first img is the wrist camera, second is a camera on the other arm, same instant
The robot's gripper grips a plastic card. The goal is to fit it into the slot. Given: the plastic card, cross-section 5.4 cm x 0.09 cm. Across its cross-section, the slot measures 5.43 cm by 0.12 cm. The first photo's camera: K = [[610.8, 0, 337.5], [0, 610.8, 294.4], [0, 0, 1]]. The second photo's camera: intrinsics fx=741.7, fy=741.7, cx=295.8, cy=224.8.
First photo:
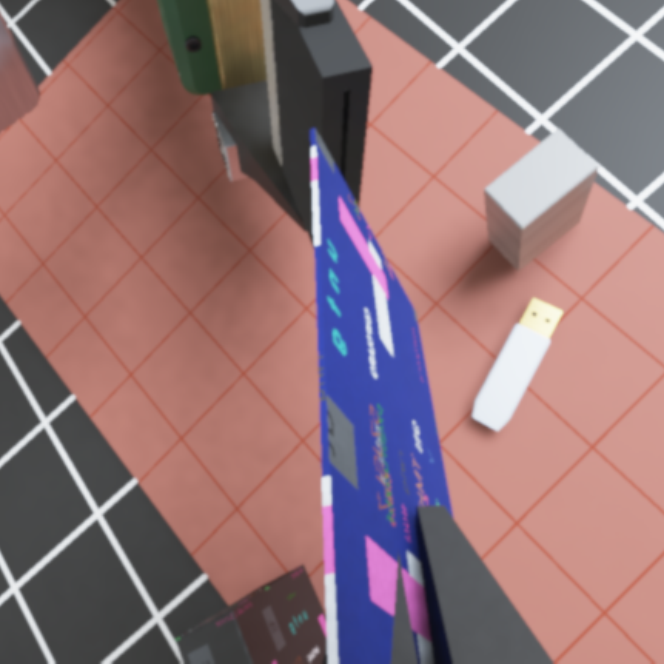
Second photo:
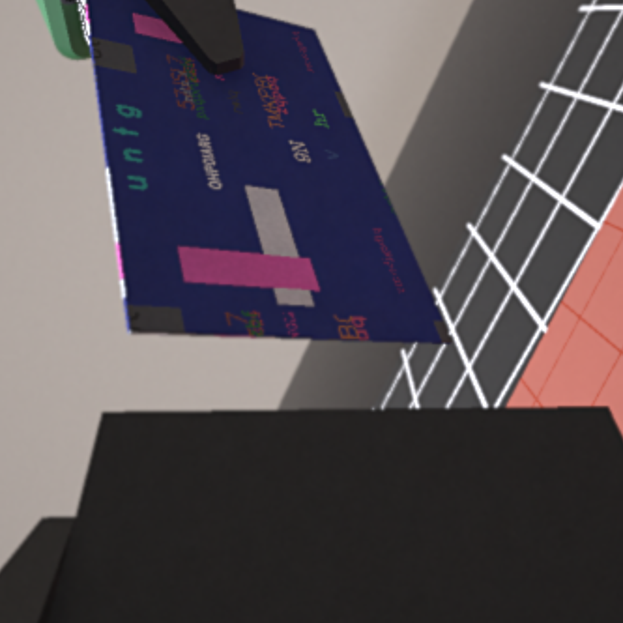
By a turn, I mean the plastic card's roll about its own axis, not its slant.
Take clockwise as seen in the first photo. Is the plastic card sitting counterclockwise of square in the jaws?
yes
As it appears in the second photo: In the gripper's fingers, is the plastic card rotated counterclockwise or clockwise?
clockwise
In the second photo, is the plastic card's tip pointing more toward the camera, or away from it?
toward
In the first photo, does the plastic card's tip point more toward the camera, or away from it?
away
